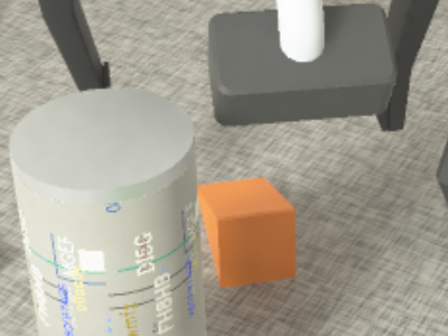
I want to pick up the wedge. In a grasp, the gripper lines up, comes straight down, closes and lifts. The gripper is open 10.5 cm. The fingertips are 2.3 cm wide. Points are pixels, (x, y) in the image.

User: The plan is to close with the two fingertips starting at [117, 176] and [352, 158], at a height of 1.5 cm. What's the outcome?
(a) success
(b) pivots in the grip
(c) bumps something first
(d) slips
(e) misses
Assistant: e
